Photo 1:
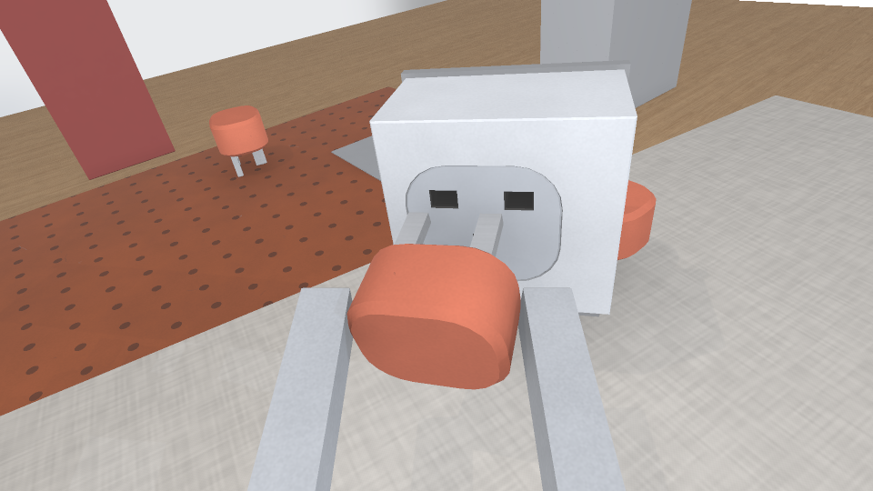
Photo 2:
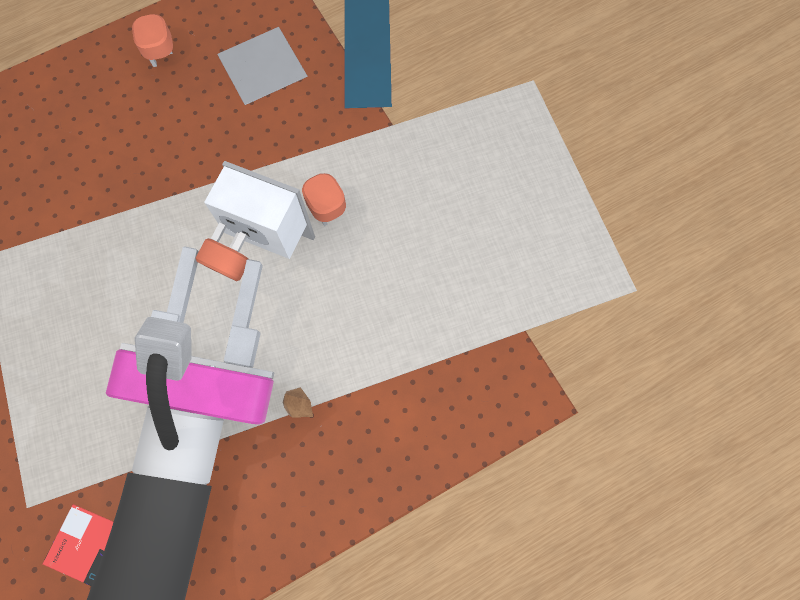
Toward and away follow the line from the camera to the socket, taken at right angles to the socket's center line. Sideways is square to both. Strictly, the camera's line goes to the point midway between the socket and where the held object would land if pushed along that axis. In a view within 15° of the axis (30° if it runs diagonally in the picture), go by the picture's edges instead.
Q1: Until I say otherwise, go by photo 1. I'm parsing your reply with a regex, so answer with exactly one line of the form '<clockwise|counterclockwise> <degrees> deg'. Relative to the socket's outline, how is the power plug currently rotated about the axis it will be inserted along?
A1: counterclockwise 4 deg
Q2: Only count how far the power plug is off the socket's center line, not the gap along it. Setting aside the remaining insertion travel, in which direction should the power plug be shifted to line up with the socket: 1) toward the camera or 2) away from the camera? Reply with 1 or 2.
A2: 1
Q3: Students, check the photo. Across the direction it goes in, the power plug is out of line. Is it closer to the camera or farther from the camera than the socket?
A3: Farther
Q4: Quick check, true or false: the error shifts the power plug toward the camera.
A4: False
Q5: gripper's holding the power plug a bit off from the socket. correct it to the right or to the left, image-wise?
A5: to the right
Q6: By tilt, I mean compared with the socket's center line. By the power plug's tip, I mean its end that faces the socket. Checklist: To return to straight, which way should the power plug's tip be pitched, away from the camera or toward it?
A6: The tip should be pitched 10° away from the camera.
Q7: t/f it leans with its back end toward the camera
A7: false
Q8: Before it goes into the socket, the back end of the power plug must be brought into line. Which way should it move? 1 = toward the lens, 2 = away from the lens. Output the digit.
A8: 1
